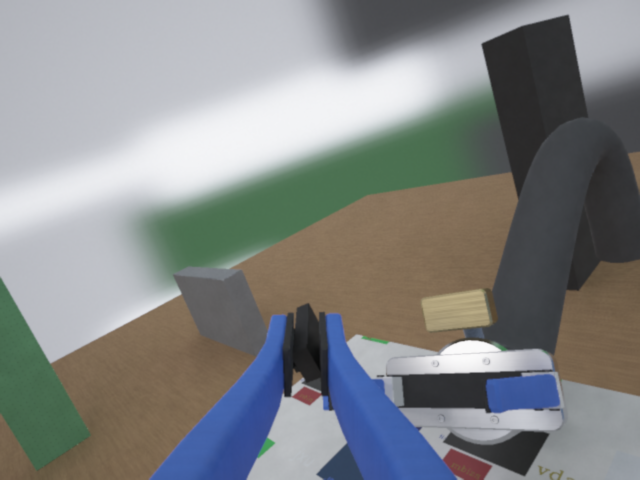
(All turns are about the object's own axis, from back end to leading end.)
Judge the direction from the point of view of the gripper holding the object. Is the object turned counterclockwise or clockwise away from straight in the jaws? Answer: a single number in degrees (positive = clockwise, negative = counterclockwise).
-23.9
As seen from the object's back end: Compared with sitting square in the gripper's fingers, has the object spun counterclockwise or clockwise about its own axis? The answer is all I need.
Counterclockwise
